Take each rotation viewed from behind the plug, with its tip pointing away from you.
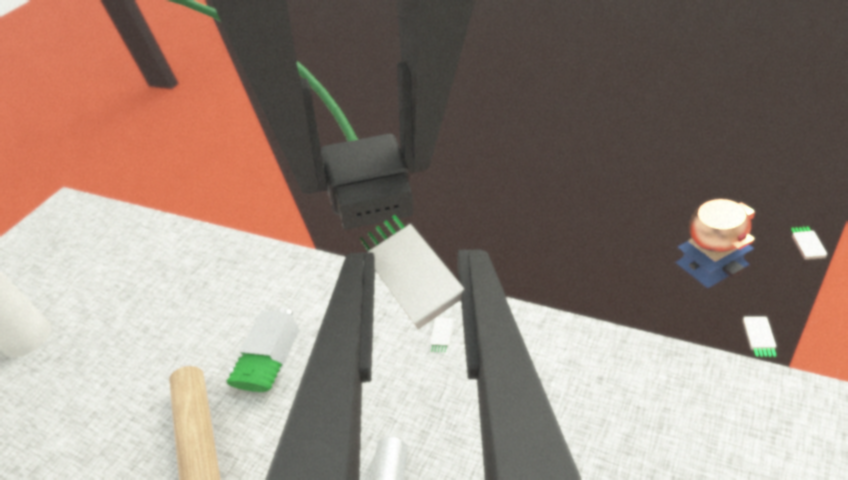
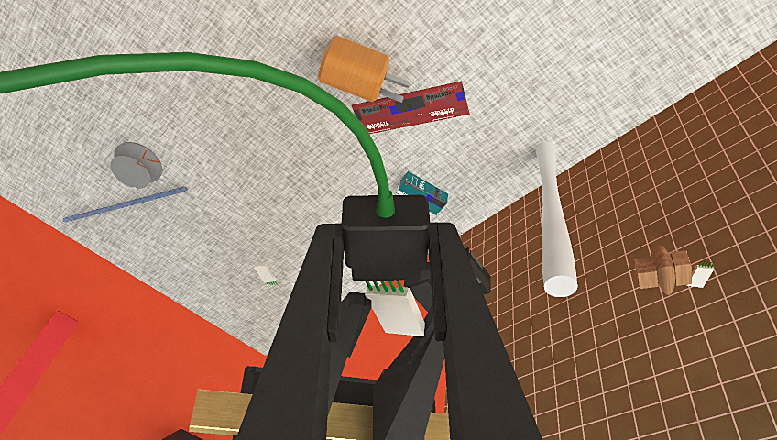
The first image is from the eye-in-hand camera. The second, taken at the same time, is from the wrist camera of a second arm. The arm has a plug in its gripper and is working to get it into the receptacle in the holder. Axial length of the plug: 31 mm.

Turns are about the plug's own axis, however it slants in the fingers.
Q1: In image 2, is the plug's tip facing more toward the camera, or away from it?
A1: toward
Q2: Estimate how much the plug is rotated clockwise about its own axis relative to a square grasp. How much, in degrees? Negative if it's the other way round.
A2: -15
